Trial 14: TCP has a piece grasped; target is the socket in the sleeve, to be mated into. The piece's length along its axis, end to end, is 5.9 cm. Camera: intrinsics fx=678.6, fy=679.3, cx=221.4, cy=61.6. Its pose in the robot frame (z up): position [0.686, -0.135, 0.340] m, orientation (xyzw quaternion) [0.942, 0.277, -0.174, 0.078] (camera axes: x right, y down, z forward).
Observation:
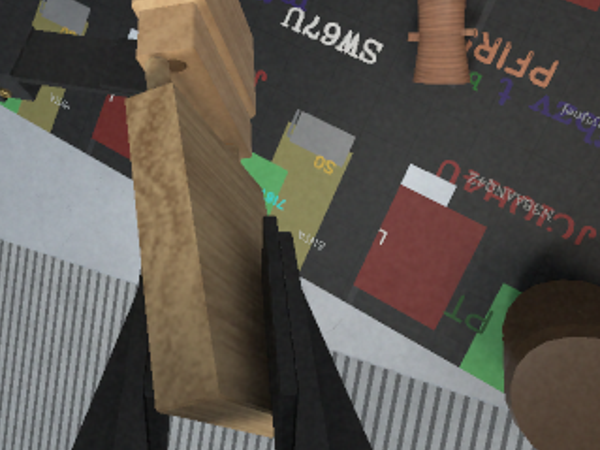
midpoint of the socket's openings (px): (201, 113)
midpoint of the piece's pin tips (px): (196, 109)
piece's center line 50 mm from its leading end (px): (239, 364)
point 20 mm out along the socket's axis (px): (201, 204)
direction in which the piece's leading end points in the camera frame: [-0.17, -0.80, 0.58]

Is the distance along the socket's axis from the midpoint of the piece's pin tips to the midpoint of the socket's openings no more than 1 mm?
yes
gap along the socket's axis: 0.9 mm
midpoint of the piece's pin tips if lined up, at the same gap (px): (201, 117)

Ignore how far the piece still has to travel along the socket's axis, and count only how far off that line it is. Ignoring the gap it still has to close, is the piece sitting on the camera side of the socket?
Yes

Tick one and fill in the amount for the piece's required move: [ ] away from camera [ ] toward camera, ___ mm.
Away from camera, 3.7 mm

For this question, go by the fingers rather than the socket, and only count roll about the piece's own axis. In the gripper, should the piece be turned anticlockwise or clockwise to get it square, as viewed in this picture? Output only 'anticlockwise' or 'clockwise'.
clockwise

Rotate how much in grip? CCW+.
-21°

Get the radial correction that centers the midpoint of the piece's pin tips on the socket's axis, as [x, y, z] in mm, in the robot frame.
[1.0, -1.9, -3.3]

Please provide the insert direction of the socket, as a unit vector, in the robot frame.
[-0.63, 0.57, -0.53]

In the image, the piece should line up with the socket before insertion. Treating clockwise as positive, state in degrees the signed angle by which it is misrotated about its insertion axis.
-6°

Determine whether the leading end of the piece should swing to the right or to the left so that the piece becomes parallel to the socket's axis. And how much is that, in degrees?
right, 9°

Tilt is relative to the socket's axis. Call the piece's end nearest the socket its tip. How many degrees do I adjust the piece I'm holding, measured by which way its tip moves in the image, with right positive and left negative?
9°

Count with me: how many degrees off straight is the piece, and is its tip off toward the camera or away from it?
4 degrees, away from the camera.

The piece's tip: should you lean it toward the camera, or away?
toward
